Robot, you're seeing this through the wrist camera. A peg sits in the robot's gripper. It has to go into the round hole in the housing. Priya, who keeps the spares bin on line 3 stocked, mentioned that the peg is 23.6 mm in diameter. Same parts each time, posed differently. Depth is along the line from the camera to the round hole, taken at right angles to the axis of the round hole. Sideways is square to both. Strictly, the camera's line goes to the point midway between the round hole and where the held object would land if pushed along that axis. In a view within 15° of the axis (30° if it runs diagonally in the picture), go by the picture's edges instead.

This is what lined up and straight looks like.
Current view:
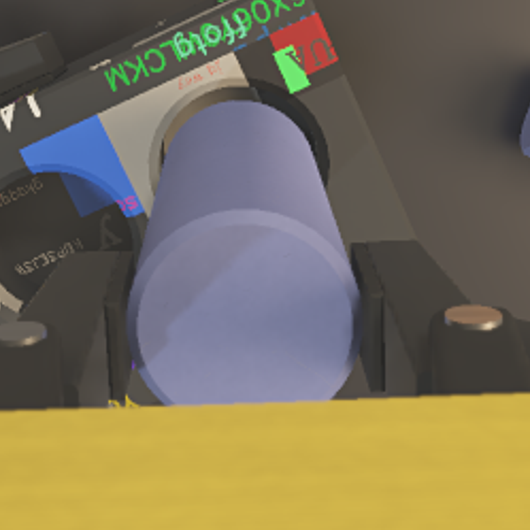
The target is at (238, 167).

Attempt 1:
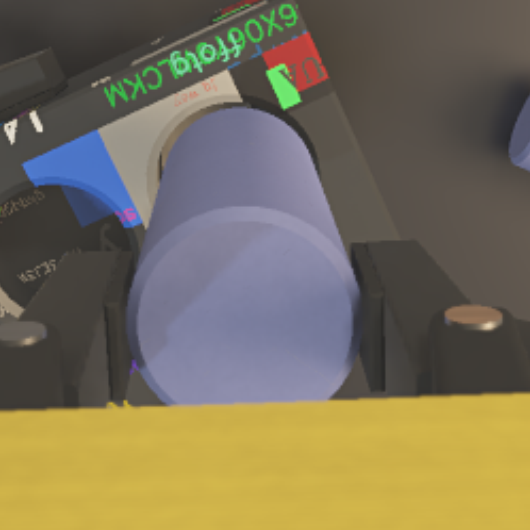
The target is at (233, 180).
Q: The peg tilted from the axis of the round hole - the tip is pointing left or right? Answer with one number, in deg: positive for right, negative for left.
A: 0

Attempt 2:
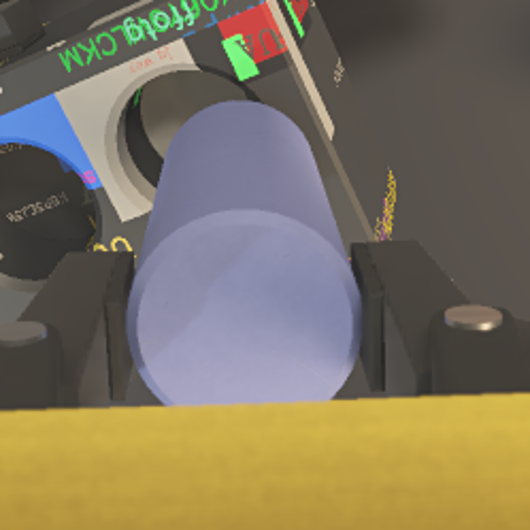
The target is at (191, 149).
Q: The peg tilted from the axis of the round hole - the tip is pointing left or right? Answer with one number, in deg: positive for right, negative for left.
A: -5

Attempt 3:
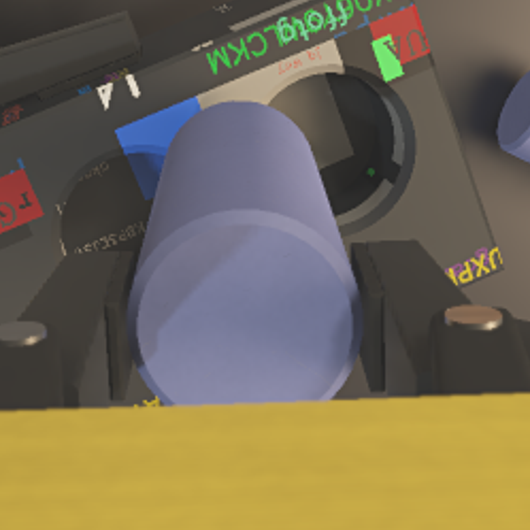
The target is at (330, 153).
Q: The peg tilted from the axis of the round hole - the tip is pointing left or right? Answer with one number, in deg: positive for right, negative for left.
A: 9

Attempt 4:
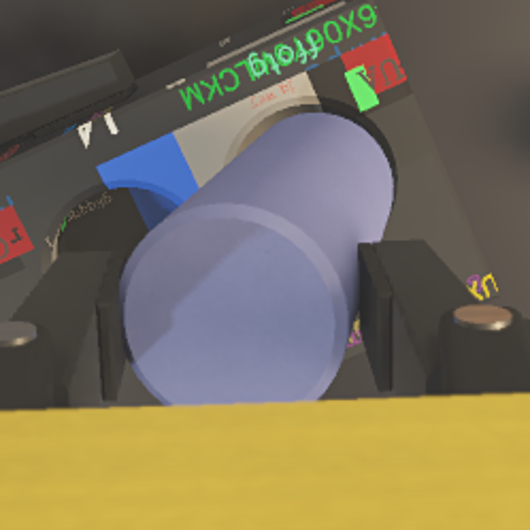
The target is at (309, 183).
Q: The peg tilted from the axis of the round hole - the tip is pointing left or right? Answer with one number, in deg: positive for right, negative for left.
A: 11

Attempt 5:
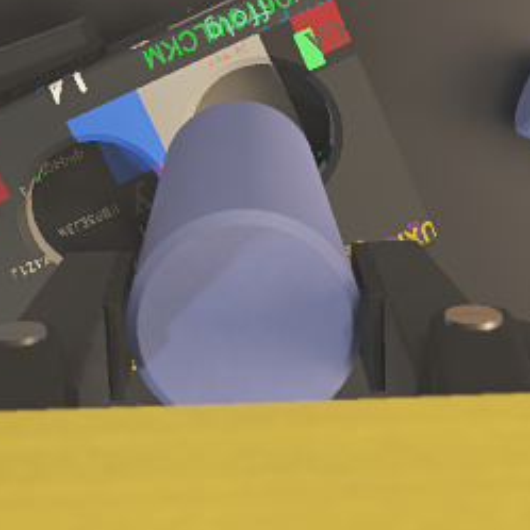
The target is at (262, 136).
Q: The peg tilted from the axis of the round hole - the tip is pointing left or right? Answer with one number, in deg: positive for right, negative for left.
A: 0

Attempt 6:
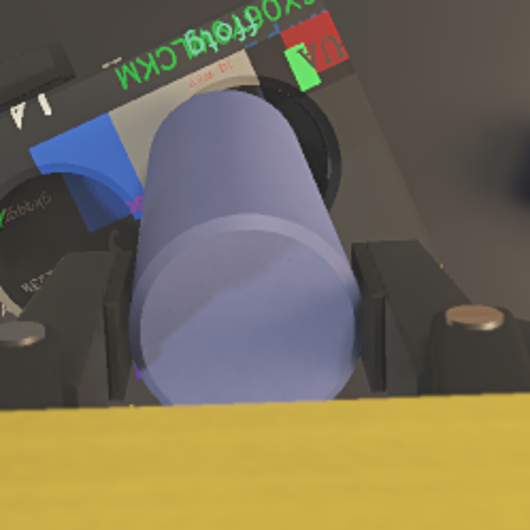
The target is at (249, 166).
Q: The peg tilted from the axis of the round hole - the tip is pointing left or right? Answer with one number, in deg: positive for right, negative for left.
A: -2

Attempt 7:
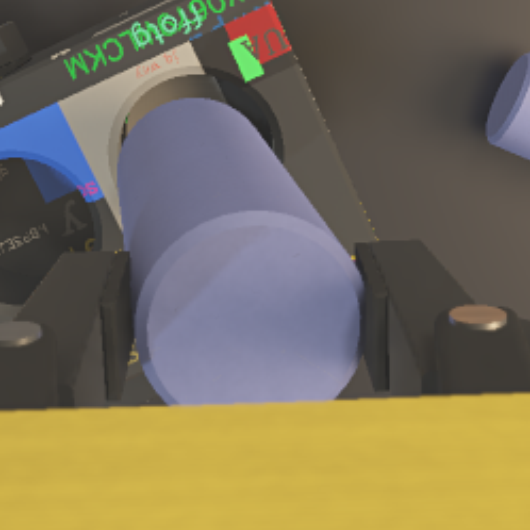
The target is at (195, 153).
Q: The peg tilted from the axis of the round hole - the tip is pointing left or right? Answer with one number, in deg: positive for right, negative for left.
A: -7
